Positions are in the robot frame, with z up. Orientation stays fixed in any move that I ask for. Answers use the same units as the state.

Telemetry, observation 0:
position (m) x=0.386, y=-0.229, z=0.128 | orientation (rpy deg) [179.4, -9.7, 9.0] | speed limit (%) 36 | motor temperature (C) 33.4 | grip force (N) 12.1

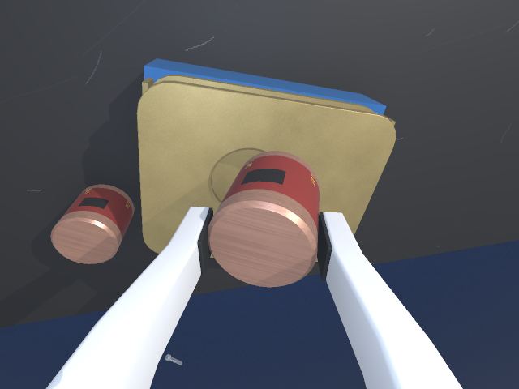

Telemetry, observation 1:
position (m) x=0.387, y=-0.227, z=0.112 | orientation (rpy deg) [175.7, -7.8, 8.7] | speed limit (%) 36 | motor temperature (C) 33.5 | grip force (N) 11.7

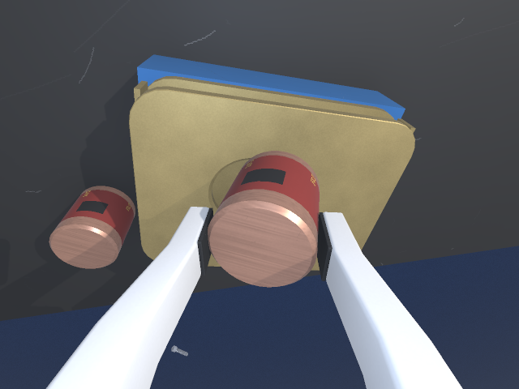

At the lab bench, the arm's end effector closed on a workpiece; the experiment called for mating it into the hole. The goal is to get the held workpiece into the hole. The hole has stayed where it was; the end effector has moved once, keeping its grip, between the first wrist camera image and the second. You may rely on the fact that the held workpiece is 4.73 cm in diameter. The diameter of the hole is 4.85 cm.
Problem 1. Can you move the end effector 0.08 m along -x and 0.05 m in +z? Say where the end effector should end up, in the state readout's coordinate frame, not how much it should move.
x=0.307, y=-0.227, z=0.162
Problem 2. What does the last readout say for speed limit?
36%
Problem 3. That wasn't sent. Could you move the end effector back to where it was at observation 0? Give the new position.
x=0.386, y=-0.229, z=0.128
